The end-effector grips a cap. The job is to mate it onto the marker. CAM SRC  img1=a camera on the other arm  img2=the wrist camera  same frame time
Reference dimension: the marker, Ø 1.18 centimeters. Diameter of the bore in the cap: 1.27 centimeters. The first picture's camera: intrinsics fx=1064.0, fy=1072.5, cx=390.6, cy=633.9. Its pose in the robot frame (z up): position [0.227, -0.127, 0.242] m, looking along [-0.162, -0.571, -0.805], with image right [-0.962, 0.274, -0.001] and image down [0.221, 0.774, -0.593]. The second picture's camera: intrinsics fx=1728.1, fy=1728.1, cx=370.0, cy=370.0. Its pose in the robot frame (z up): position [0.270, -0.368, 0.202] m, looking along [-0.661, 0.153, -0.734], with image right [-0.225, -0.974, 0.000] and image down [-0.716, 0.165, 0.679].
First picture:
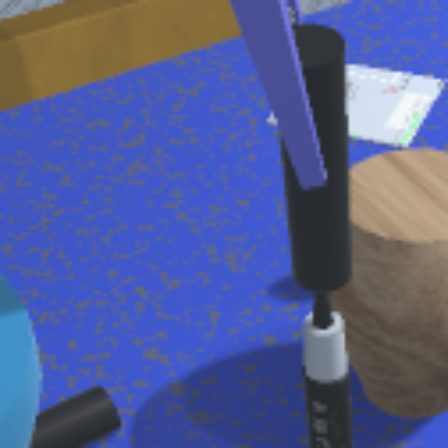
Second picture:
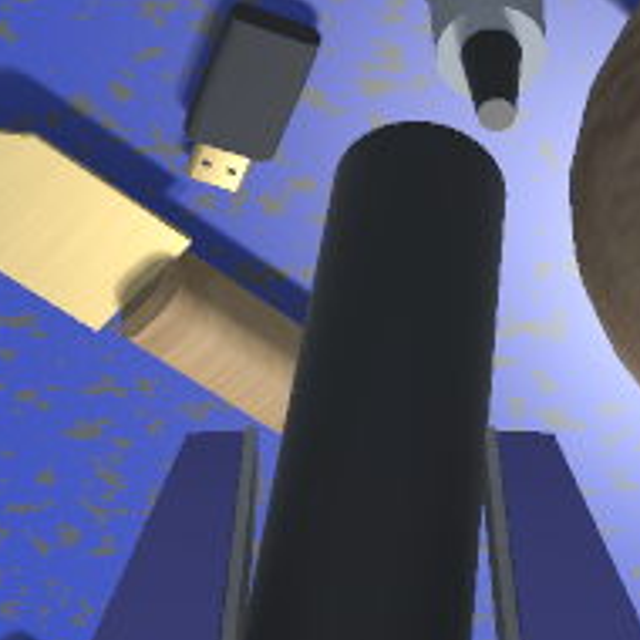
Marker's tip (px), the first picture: x=321, y=290
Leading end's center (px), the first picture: x=322, y=272
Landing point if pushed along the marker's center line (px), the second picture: x=417, y=122
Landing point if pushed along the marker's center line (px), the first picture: x=324, y=307

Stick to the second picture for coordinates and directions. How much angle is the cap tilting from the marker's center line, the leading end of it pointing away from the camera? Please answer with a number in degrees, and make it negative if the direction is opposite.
0.6
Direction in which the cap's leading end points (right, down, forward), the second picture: [0.10, -0.67, 0.73]
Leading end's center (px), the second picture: x=419, y=191
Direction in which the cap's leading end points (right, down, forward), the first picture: [0.00, 0.51, 0.86]
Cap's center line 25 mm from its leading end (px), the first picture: x=316, y=184
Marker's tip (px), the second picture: x=496, y=115

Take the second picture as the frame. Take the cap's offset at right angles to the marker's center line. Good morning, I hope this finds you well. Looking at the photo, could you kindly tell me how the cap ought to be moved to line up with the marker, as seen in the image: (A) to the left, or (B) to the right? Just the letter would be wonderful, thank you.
B

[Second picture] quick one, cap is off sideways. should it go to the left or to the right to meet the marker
to the right

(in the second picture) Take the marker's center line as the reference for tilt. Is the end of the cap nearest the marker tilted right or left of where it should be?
right
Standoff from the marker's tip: 10 mm
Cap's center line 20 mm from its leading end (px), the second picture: x=398, y=344
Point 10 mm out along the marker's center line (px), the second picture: x=502, y=181

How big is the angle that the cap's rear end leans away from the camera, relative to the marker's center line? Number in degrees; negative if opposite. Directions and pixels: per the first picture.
-5.9
